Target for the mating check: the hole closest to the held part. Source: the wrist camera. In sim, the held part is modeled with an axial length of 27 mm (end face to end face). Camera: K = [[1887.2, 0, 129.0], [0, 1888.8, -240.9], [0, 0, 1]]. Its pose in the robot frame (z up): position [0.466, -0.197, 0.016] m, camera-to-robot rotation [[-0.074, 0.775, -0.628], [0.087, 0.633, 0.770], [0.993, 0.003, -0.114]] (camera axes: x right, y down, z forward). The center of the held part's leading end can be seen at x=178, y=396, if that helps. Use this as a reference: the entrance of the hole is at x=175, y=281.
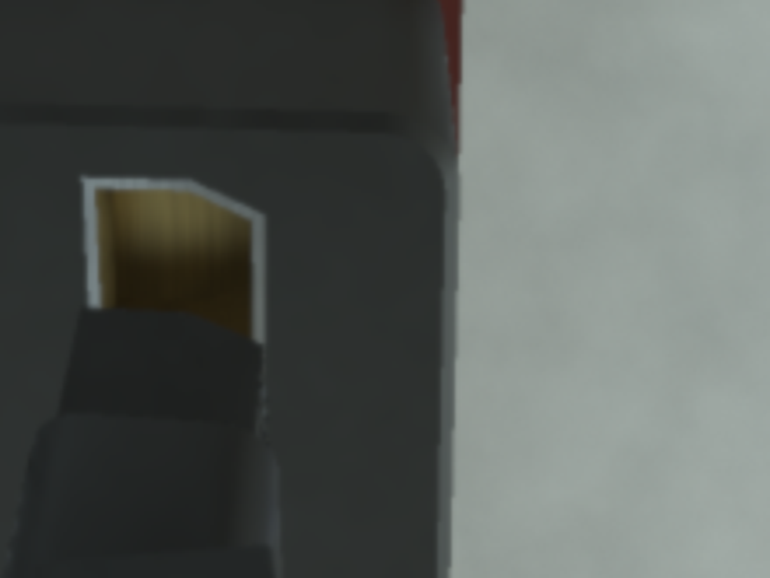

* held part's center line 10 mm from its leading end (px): x=157, y=532
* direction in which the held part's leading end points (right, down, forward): [0.14, -0.50, 0.85]
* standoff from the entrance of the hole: 19.5 mm
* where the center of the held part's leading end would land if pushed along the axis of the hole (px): x=201, y=222

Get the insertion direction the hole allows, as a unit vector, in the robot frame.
[-0.85, 0.53, 0.00]

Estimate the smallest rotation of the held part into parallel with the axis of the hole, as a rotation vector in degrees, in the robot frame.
[-1, -2, -11]

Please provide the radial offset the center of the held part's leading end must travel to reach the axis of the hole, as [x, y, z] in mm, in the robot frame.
[2.6, 4.2, -2.0]

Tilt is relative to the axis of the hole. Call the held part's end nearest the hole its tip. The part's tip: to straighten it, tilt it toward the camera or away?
Away, by 11°.

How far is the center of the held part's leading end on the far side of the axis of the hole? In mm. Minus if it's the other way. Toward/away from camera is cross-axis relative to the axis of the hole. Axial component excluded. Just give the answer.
-5.2

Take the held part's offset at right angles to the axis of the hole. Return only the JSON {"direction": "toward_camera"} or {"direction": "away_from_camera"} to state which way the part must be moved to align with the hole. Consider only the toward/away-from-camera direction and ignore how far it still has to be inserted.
{"direction": "away_from_camera"}

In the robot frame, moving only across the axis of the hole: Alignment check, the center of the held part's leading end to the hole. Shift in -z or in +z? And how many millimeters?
2.0 mm -z
